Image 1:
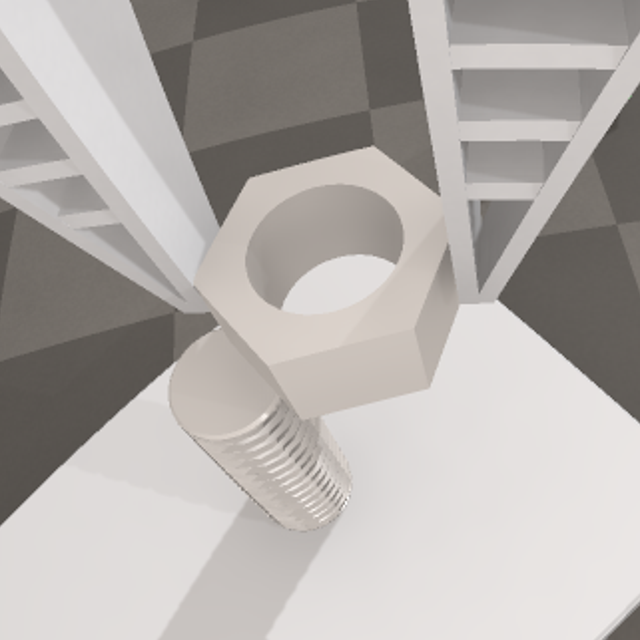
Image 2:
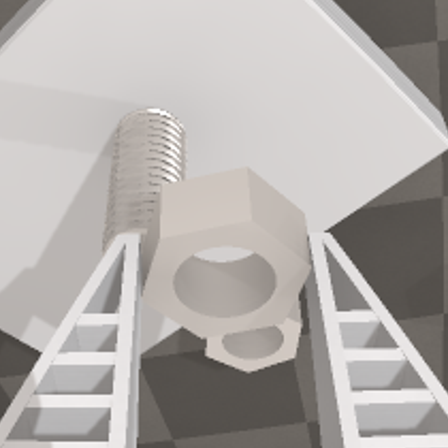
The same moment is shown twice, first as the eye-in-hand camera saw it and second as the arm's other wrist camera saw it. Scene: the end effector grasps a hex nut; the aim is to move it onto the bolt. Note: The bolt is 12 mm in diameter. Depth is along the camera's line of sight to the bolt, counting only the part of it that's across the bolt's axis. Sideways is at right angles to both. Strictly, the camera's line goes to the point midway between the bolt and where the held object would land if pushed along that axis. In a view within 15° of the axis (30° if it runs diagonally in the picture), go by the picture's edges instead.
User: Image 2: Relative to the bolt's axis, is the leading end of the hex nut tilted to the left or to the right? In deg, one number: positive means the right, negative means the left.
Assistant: 0
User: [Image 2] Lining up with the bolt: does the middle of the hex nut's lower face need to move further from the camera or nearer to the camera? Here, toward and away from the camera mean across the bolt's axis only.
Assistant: Further
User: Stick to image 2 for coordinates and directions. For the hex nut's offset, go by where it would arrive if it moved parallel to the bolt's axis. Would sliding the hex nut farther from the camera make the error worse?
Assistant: No
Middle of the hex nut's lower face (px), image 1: (348, 312)
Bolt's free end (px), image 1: (224, 379)
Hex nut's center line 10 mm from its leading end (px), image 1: (323, 247)
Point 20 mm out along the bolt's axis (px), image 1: (131, 248)
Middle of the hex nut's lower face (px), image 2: (222, 227)
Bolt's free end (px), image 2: (143, 261)
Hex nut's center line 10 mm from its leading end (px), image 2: (224, 282)
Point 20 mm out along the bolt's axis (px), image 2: (138, 377)
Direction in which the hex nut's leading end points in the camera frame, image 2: [-0.02, -0.74, 0.67]
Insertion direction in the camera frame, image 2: [-0.02, -0.74, 0.67]
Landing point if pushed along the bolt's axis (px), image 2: (222, 227)
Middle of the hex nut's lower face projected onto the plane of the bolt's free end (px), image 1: (348, 313)
